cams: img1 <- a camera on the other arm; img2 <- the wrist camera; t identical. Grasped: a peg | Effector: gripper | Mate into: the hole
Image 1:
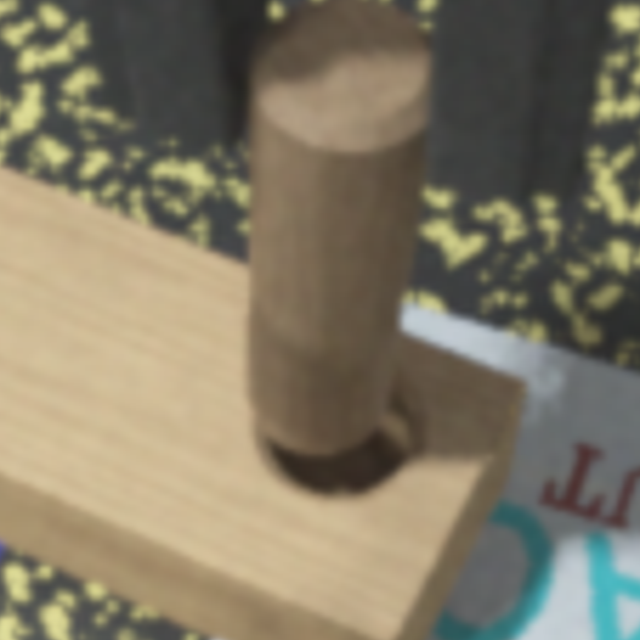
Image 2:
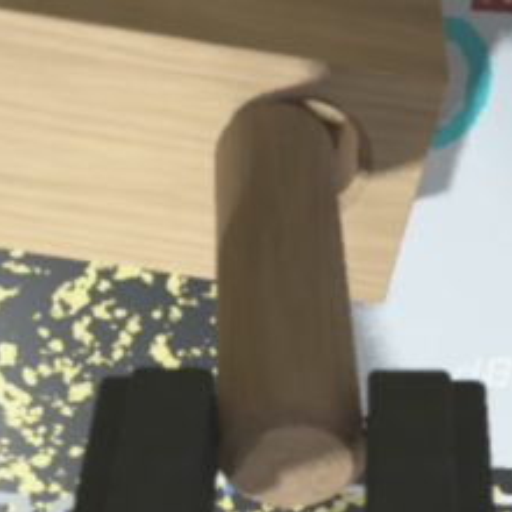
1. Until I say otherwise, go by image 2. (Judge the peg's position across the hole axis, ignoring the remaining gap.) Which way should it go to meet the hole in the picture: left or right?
Right

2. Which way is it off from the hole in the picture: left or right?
Left

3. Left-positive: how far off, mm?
4.3 mm

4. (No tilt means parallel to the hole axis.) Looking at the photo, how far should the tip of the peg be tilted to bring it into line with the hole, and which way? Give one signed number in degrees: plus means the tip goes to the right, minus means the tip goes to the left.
4°

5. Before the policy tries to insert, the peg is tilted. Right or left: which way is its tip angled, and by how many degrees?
Left, 4 degrees

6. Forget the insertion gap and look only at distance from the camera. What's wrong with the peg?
Too close to the camera.

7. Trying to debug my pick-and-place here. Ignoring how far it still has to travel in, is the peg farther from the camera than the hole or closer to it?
Closer
